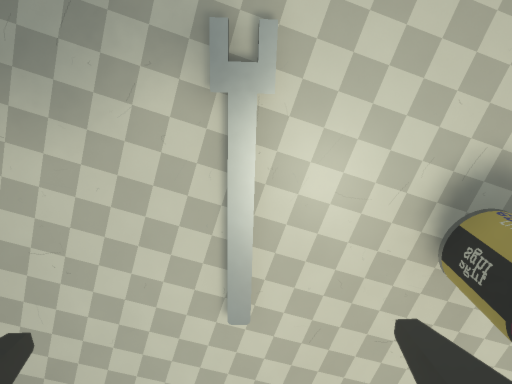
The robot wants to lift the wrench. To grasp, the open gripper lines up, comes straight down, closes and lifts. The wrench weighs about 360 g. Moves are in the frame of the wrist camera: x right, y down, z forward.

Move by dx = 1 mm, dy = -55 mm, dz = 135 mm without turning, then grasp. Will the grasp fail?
No
